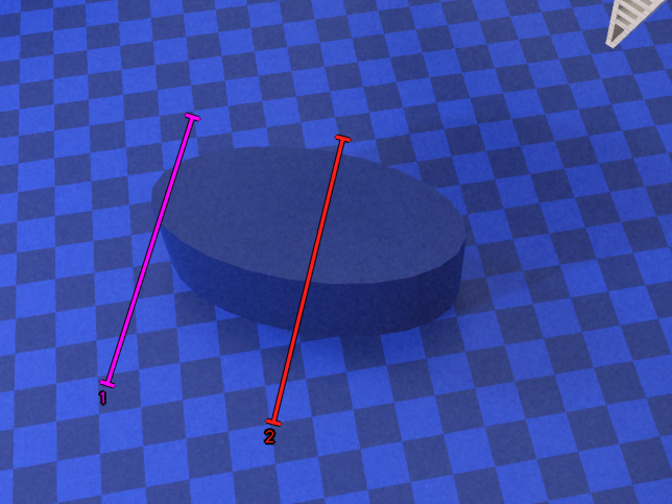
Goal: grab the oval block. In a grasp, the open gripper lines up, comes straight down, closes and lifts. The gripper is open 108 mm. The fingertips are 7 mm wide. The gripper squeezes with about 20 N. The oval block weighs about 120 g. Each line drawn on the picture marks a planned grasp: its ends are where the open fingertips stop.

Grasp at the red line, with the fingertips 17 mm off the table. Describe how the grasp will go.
It's held firmly, and lifts cleanly.
